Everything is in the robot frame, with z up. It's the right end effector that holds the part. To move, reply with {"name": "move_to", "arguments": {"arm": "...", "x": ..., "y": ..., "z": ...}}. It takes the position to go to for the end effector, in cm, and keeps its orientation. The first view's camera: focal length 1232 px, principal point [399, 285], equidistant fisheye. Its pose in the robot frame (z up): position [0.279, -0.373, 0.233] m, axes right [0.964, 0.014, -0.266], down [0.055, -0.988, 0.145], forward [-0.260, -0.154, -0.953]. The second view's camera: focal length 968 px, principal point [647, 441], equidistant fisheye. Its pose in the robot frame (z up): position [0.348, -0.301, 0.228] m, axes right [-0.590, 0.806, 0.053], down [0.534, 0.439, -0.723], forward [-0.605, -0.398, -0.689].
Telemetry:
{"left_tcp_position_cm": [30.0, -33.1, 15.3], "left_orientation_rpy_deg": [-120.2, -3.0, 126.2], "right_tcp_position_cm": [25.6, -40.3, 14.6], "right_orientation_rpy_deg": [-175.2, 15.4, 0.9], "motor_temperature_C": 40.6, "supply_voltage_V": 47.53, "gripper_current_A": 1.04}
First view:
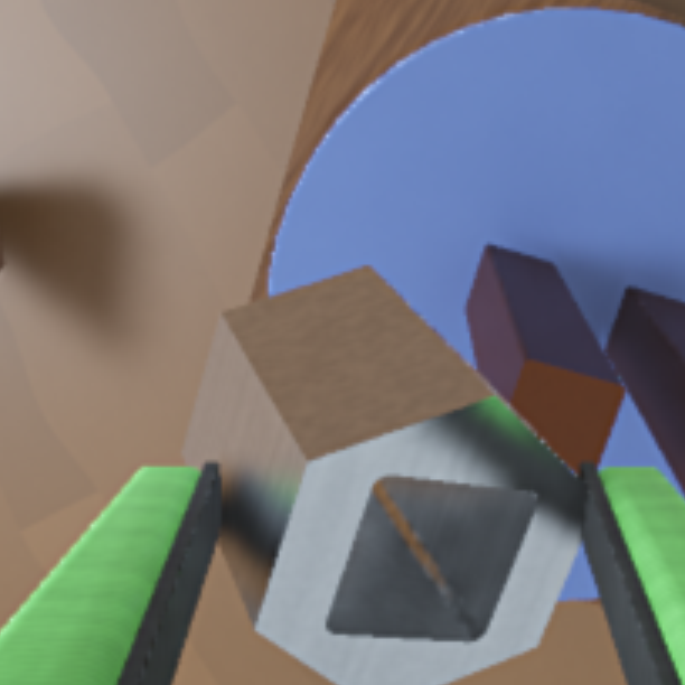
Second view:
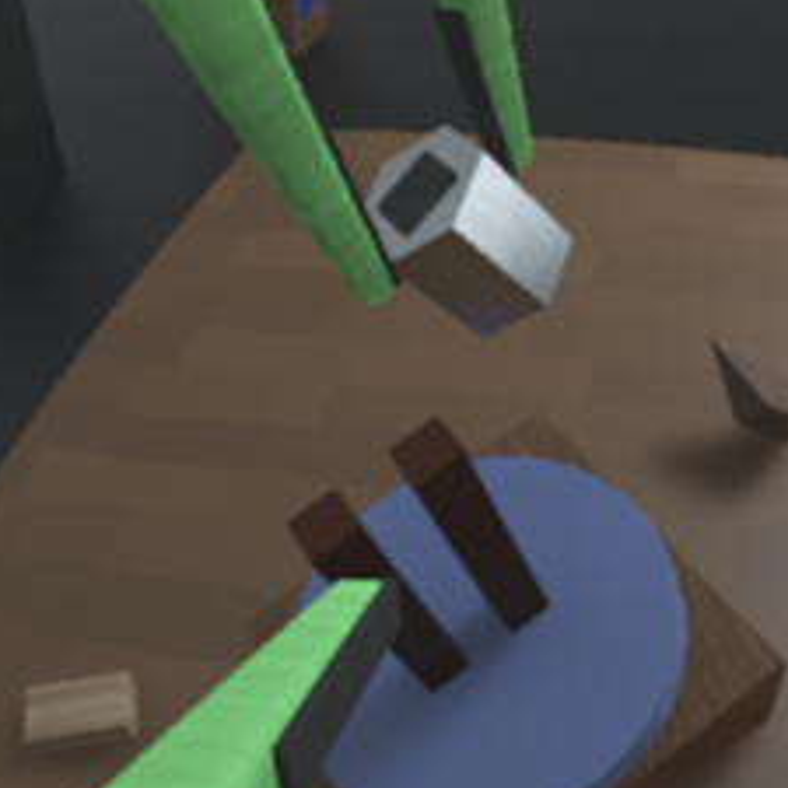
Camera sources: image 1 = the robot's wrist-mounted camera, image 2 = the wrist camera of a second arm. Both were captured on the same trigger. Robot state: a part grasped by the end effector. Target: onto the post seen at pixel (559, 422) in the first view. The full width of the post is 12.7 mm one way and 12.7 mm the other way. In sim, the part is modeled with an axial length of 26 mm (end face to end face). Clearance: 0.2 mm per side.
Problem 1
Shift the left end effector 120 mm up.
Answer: {"name": "move_to", "arguments": {"arm": "left", "x": 30.0, "y": -33.1, "z": 27.3}}
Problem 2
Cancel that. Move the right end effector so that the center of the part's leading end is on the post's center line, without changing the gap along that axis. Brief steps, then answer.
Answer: Now at [25.6, -40.3, 14.6]
Move by [2.4, -1.3, -0.8]
x: 25.6 + 2.4 = 28.0
y: -40.3 - 1.3 = -41.6
z: 14.6 - 0.8 = 13.8
So: {"name": "move_to", "arguments": {"arm": "right", "x": 28.0, "y": -41.6, "z": 13.8}}
